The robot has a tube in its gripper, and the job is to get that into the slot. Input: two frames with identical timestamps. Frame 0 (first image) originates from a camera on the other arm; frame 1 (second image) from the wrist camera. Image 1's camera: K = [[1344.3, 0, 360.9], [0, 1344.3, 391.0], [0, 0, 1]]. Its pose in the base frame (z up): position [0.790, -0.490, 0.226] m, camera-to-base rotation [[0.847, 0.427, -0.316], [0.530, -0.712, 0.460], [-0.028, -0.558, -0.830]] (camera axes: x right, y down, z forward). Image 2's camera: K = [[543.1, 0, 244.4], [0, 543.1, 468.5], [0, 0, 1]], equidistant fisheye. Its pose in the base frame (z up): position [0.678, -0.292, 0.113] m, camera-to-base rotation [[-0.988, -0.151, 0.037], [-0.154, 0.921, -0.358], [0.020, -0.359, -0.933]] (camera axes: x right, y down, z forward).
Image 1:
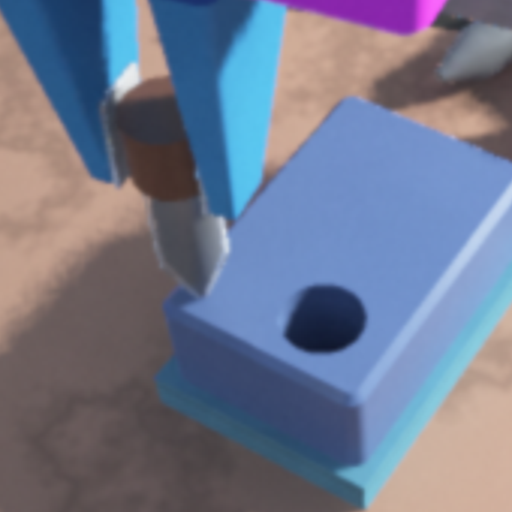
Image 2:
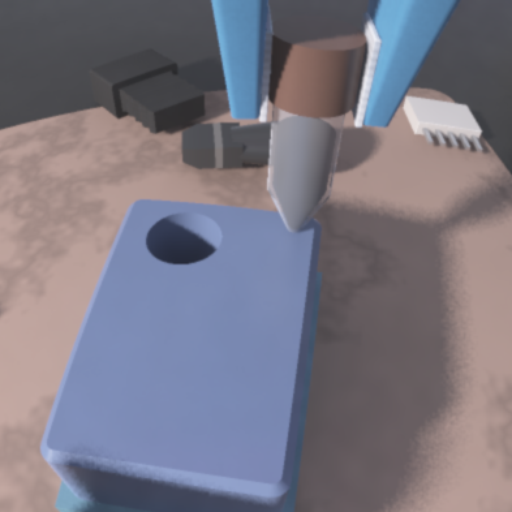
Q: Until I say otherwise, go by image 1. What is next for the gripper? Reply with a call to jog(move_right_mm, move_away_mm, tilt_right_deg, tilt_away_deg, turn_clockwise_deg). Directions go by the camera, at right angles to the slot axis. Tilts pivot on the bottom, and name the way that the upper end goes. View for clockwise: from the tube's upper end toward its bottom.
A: jog(21.3, -9.8, 0, 0, 0)
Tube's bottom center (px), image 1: [201, 291]
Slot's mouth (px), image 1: [322, 318]
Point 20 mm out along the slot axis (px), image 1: [316, 247]
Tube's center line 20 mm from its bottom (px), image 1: [186, 219]
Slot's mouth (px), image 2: [183, 237]
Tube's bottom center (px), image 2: [294, 227]
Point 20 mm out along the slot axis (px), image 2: [176, 162]
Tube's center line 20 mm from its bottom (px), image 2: [303, 153]
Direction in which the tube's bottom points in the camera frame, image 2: [-0.02, 0.36, 0.93]
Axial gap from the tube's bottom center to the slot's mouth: 0.4 mm
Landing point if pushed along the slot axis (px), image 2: [294, 229]
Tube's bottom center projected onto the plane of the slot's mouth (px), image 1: [201, 293]
